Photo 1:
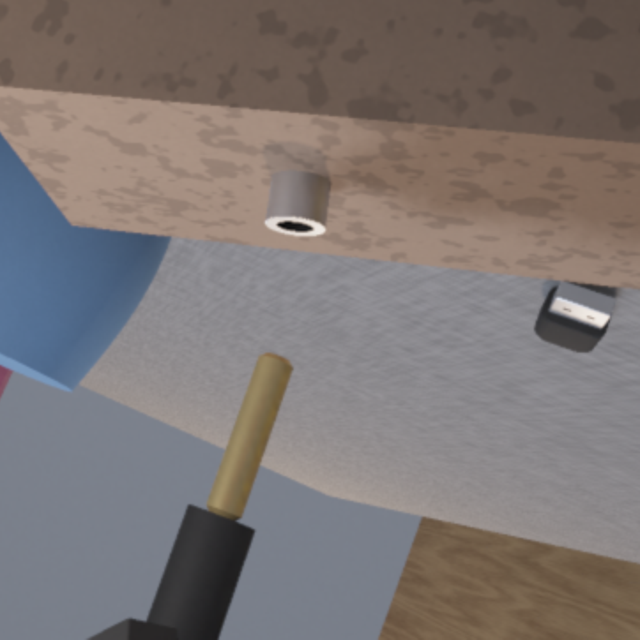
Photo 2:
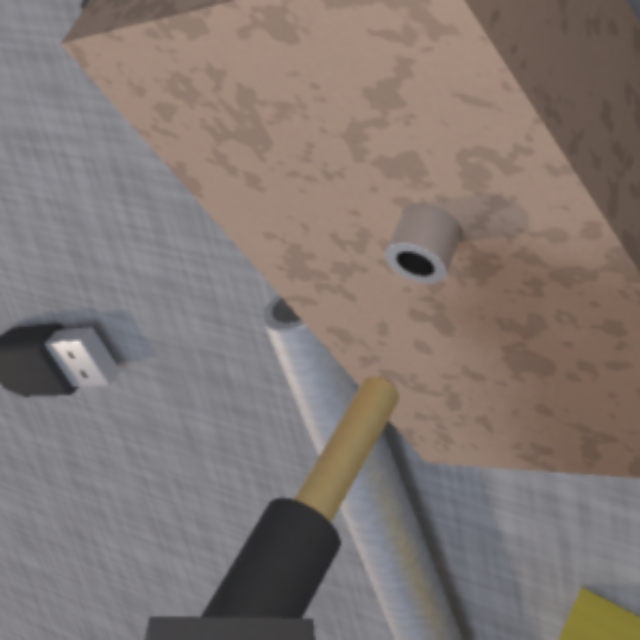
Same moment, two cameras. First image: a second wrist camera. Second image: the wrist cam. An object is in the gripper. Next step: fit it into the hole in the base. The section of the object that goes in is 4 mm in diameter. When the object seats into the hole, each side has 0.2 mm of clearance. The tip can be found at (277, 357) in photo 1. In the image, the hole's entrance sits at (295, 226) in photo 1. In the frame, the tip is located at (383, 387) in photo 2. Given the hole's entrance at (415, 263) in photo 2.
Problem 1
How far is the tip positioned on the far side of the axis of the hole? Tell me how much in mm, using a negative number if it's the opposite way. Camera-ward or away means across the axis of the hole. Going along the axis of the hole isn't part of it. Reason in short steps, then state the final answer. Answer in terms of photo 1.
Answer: Photo 1: tip at (277, 357), hole at (295, 226)
Photo 2: tip at (383, 387), hole at (415, 263)
Let g be the gap along the axis, d the offset away from photo 1's camera, and s the offset to the right in photo 1
s ≈ 0.0 mm
In photo 1 it looks 14.5 mm out along the axis: 0.96 g + 0.29 d = 14.5
In photo 2 it looks 1.6 mm across the axis (right is positive): -0.78 d + 0.62 s = 1.6
Solving: g = 15.7 mm, d = -2.1 mm
=> -2.1

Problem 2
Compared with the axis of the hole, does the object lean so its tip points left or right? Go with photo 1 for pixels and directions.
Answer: Right
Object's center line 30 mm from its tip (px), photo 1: (182, 630)
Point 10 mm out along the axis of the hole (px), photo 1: (284, 310)
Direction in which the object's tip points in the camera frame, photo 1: [0.35, -0.90, 0.26]
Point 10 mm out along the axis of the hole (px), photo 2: (384, 339)
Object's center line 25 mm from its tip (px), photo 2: (268, 588)
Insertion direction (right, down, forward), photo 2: [0.40, -0.73, 0.55]
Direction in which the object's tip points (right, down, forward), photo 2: [0.49, -0.58, 0.65]
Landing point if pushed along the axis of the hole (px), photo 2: (432, 263)
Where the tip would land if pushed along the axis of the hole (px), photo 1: (295, 221)

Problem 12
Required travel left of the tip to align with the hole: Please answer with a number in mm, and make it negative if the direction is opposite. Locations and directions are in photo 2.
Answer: 1.6

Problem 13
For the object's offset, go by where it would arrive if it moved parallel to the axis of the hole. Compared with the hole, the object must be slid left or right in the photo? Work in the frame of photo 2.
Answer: Left
